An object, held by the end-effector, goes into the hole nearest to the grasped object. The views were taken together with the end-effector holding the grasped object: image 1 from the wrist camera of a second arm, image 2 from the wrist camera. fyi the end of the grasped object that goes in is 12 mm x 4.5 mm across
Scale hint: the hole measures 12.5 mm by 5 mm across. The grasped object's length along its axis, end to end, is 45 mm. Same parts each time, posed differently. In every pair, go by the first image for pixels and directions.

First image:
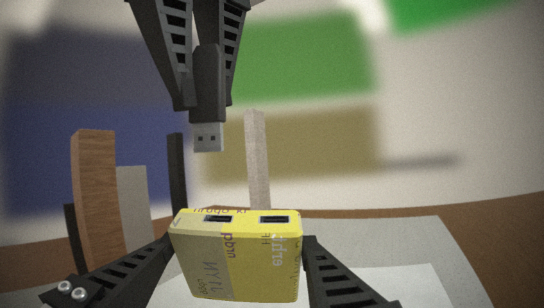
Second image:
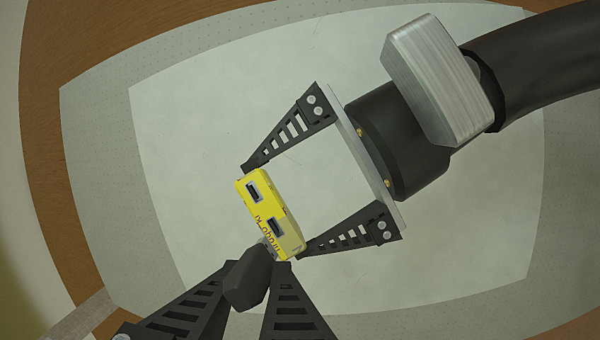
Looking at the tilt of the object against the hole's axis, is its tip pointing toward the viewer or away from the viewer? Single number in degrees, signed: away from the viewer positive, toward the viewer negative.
-14
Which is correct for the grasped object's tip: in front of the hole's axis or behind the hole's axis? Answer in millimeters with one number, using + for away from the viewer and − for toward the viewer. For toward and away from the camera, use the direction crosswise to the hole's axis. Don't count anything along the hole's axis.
+5
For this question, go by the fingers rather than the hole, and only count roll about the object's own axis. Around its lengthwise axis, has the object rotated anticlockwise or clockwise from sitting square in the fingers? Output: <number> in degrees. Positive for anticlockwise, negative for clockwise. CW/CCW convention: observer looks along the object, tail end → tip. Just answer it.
+31

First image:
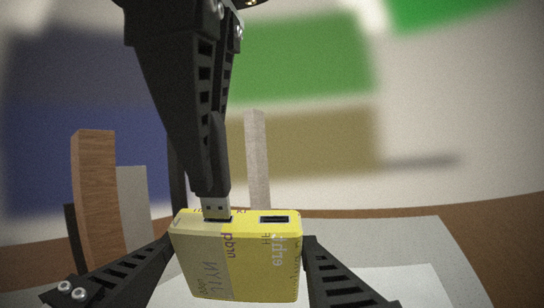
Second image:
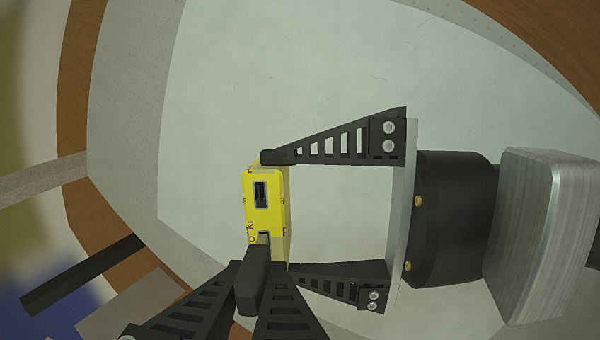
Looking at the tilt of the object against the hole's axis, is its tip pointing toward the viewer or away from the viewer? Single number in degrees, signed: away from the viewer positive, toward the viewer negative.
0
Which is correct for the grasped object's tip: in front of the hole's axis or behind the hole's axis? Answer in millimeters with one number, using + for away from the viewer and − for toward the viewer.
0
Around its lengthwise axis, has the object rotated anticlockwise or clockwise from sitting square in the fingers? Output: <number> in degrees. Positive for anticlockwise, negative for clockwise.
0

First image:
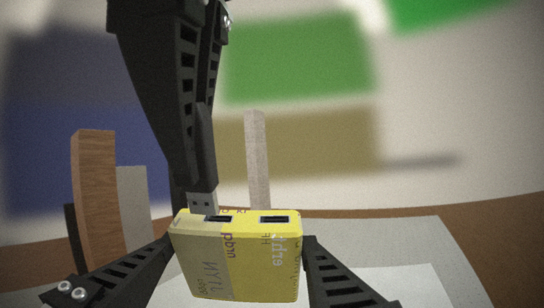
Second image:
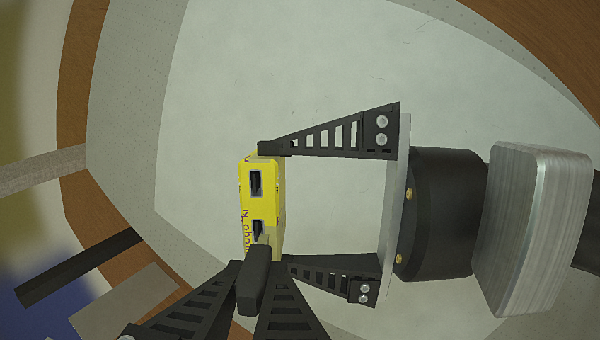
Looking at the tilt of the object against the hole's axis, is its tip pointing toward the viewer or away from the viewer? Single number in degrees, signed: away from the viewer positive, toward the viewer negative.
0
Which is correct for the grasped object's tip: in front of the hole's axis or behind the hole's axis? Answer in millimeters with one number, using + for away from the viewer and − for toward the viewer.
-2
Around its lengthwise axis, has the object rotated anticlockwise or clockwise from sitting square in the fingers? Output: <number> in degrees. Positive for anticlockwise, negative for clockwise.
-6
